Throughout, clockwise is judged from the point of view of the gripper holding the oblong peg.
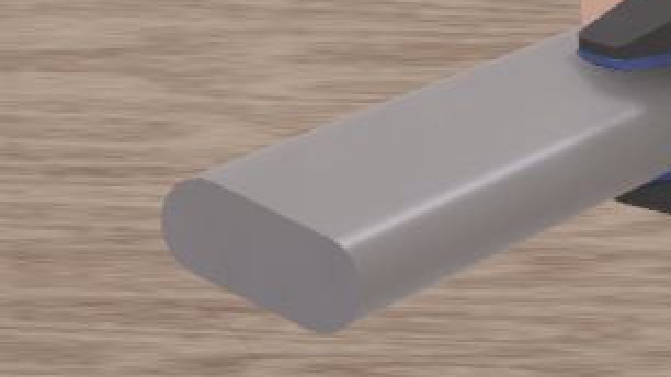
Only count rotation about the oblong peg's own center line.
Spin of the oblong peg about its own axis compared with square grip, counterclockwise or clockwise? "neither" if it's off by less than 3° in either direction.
counterclockwise
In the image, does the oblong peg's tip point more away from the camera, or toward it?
toward
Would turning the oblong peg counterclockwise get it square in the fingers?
no
